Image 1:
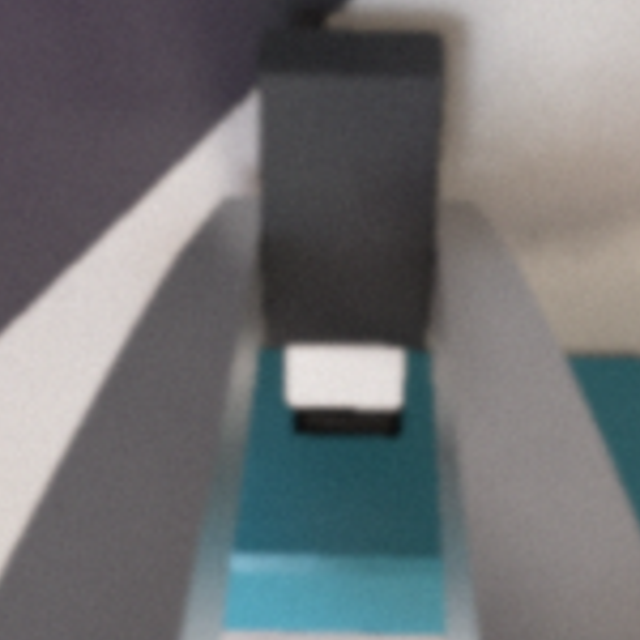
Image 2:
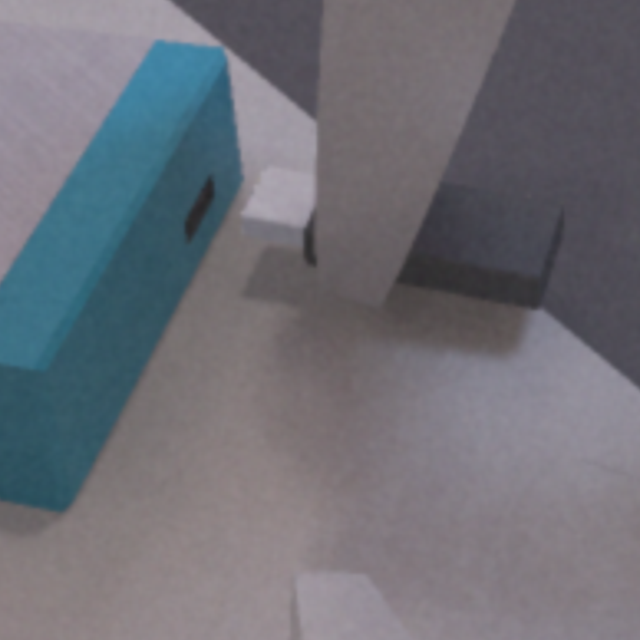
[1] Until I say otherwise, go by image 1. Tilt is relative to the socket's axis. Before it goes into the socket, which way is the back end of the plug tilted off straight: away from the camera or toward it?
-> The back end is tilted 3° away from the camera.
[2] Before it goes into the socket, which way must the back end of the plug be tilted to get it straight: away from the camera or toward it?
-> The back end must be tilted 3° toward the camera.
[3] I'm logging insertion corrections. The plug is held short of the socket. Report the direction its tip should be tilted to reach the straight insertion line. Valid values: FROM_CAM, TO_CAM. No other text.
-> FROM_CAM
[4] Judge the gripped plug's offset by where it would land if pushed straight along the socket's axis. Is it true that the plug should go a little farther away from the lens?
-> Yes
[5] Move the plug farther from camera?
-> Yes
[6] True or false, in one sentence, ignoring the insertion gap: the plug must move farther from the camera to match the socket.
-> True, it must move farther from the camera.
